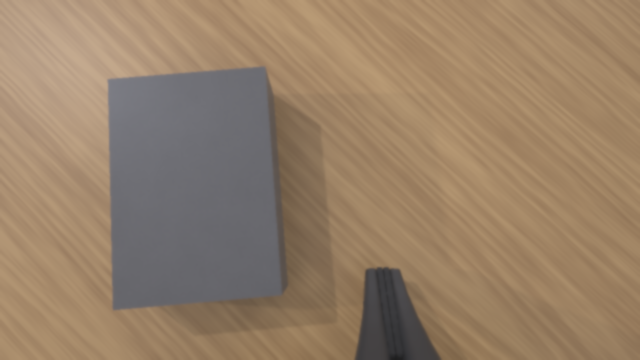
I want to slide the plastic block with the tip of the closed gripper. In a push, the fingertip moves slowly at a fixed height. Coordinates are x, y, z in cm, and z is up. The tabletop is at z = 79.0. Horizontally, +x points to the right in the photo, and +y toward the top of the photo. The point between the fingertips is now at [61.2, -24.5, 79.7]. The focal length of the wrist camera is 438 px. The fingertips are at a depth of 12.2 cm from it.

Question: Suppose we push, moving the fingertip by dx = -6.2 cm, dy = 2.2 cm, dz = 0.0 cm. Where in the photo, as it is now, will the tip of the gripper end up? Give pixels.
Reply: [164, 196]

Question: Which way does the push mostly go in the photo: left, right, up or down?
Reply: left

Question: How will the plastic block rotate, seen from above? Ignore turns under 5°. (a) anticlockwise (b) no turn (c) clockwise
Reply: c

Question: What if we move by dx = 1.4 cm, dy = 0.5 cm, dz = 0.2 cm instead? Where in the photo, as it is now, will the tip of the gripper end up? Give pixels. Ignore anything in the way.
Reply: [434, 257]
